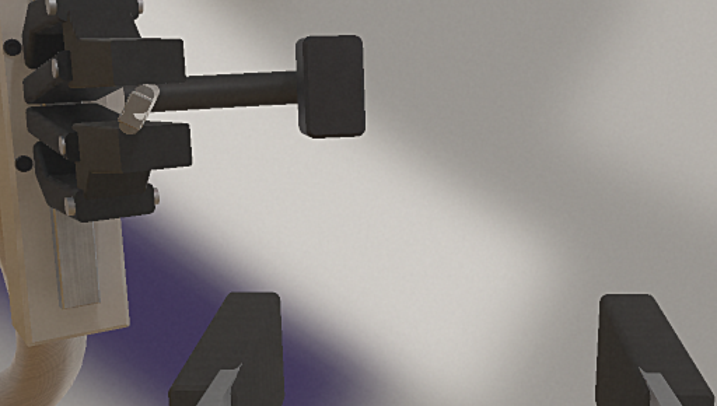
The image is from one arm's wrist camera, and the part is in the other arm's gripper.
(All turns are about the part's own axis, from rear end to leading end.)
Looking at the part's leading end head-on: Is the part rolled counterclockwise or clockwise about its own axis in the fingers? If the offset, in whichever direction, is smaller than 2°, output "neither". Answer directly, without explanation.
clockwise
